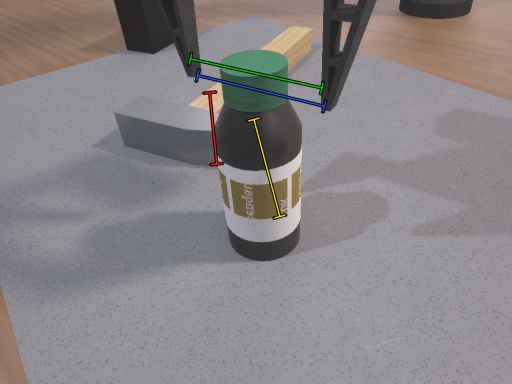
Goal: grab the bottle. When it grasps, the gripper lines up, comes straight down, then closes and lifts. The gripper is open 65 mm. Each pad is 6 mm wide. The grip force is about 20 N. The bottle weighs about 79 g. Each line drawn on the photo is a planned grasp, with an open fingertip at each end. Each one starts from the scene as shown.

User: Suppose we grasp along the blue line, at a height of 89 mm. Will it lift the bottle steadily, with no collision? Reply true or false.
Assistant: true

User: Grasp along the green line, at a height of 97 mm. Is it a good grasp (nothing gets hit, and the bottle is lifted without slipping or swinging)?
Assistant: Yes
